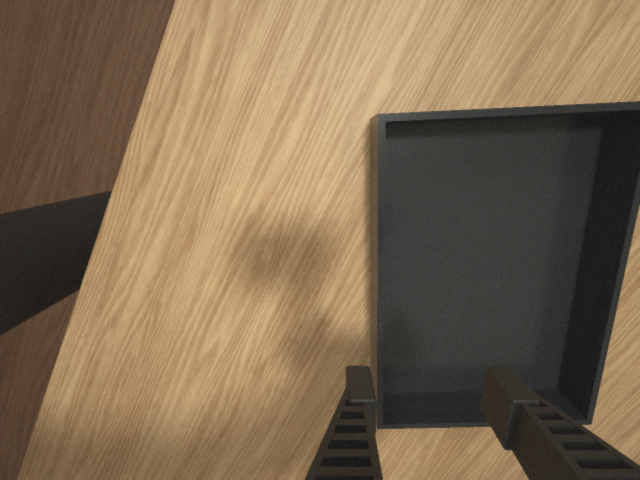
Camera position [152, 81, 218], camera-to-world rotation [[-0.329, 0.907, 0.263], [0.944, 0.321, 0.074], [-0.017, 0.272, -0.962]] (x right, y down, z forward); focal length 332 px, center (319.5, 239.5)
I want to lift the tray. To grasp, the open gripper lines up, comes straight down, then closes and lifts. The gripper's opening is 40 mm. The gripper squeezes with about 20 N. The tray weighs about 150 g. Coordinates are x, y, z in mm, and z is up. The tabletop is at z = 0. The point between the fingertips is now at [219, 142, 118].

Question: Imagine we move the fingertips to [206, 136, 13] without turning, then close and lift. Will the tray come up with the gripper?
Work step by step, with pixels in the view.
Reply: Open fingertips: [347, 257] and [409, 257]
Their height above the table: 13 mm
Way in: clear.
The fingers overlap it by 20 mm from their tips.
Width at the pads: 4 mm
Once gripped, the pads press on it head-on.
Weight: about 150 g
Center of mass: [480, 274], 72 mm horizontally from the middle of where it's gripped
The pads can hold that.
Answer: Yes.
